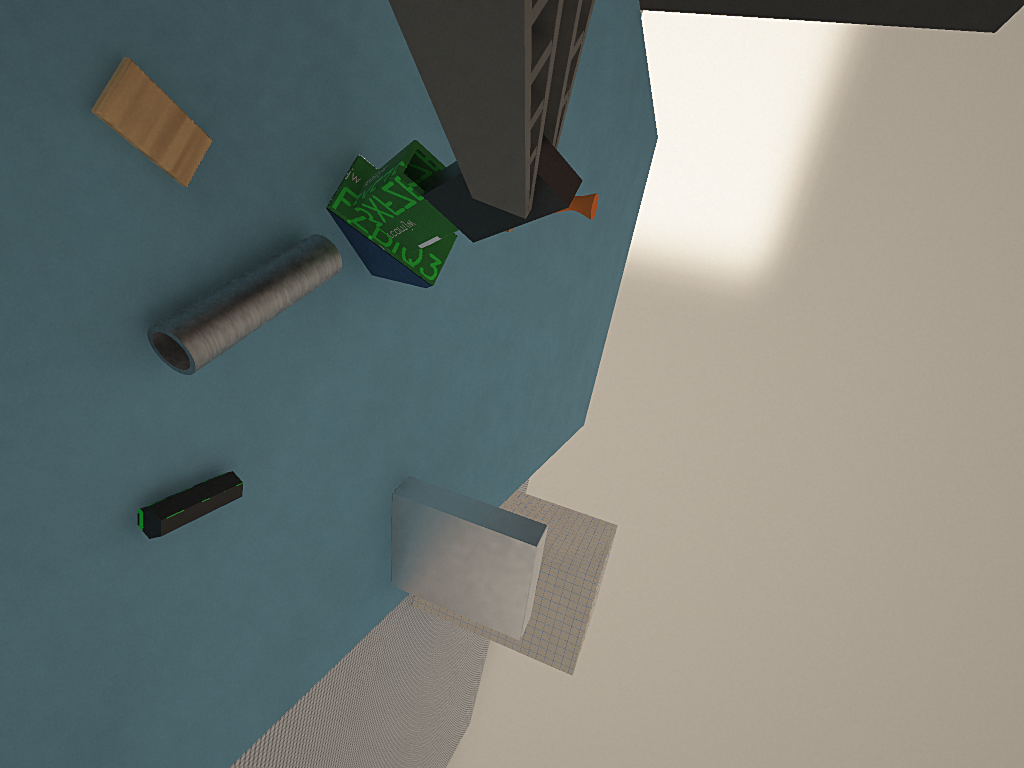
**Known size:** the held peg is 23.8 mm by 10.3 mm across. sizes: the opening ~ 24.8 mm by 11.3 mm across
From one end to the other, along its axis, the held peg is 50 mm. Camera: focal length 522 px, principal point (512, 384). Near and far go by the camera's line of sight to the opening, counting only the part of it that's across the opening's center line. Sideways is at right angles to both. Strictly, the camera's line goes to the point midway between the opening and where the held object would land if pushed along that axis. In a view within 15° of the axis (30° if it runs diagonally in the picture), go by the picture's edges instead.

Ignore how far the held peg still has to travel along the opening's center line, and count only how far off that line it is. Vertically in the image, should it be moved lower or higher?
Higher
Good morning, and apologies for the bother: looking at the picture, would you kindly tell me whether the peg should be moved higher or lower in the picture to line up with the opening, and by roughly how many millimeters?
Higher, by 9 mm
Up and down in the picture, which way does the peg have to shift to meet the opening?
Up
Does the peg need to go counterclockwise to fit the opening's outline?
Yes
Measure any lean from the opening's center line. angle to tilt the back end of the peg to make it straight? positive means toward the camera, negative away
-4°
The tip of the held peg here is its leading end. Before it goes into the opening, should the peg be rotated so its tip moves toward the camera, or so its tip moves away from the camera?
It should be rotated so its tip moves toward the camera.
